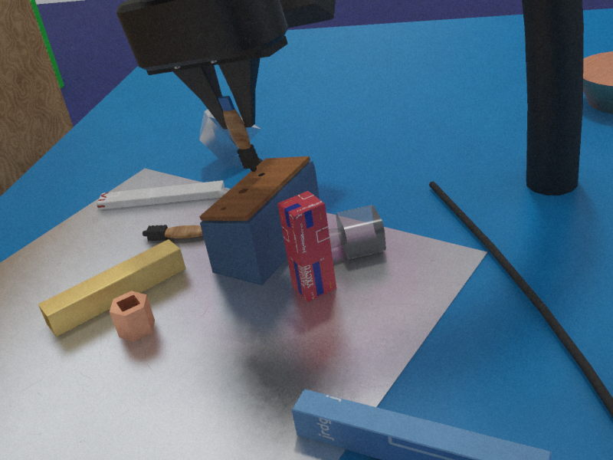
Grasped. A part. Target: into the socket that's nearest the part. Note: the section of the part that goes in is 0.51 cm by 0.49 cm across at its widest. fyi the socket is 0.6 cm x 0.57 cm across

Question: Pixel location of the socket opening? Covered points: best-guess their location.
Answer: (261, 174)

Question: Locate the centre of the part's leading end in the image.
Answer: (254, 170)

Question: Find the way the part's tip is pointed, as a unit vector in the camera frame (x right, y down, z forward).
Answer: [0.31, 0.79, 0.54]

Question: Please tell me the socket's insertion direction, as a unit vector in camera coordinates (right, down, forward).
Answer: [0.29, 0.85, 0.45]

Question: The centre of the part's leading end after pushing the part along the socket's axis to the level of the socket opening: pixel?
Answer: (256, 177)

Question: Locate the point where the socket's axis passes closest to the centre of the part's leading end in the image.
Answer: (258, 167)

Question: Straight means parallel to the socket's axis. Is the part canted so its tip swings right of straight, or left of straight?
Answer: Right

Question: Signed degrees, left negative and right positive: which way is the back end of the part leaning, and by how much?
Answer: -2°

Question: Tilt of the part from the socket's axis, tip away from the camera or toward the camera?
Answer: Away

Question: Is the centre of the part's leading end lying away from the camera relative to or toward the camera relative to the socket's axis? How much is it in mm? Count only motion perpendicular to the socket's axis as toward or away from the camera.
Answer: Toward, 2.7 mm

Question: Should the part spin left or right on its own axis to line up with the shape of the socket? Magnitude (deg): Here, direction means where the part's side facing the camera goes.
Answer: Unclear from this view: somewhere between 48° left and 21° right. A closer look or another angle would help.
